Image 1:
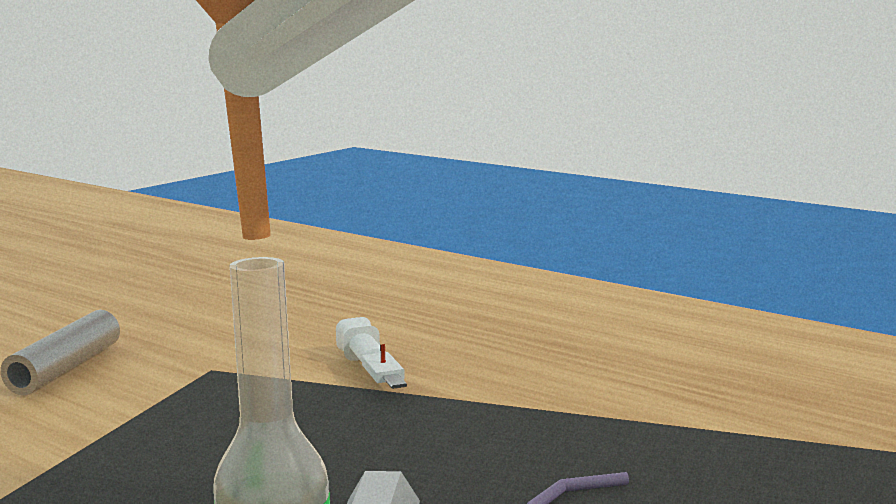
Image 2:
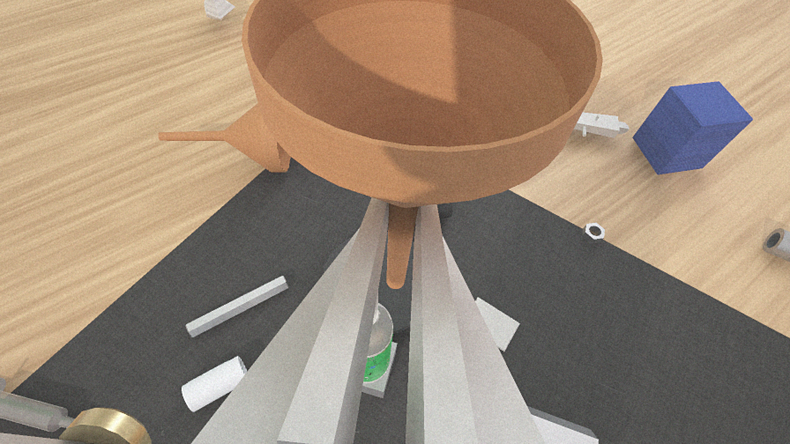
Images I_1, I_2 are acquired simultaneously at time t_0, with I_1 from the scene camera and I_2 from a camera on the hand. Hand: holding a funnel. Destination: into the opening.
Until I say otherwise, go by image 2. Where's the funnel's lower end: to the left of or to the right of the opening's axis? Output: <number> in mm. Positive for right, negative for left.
11
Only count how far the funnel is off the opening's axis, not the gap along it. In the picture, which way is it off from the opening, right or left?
right
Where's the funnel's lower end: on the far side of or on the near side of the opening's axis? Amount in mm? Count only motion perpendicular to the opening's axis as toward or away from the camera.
1 mm to the near side
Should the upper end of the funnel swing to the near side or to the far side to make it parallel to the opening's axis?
near side
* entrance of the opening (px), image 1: (256, 263)
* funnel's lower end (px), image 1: (256, 236)
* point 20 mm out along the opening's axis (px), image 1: (250, 167)
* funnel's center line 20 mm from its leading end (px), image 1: (246, 143)
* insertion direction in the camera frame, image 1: [0.02, 0.97, 0.25]
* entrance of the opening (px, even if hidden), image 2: (361, 281)
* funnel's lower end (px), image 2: (395, 280)
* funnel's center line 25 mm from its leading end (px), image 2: (399, 240)
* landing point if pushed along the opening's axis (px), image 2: (395, 284)
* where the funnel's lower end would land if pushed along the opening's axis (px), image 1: (257, 250)
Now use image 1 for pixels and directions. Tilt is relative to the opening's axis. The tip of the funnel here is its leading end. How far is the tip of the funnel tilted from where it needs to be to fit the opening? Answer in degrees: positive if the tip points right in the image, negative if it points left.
+2.3°
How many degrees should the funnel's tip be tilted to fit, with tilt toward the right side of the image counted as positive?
-2.3°
